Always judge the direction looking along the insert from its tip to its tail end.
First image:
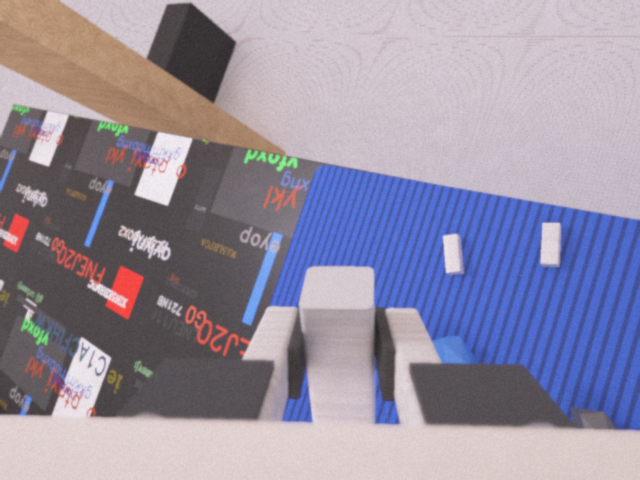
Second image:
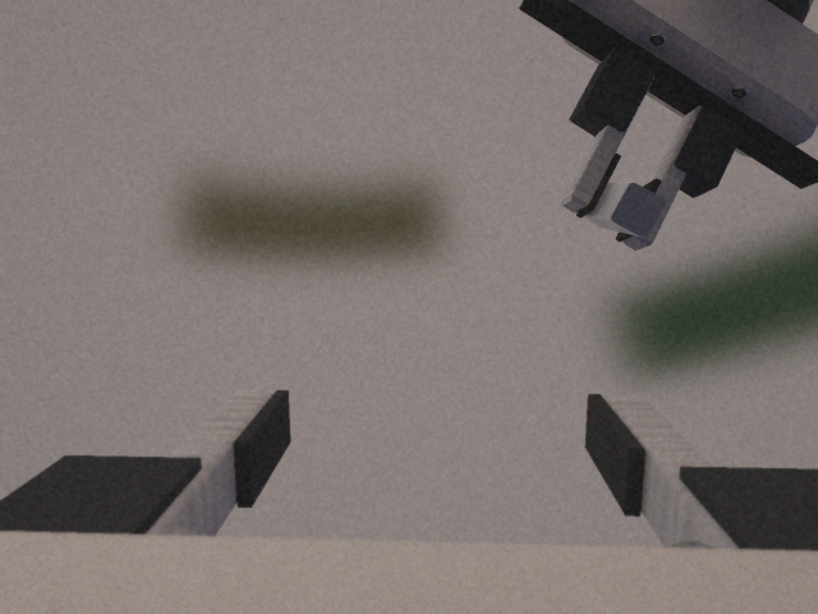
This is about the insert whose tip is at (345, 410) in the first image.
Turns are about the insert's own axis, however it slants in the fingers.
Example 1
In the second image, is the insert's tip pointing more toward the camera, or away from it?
Toward
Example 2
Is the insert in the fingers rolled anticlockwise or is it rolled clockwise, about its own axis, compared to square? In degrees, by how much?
Anticlockwise, 3.9°
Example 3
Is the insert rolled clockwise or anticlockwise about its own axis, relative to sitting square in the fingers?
Anticlockwise
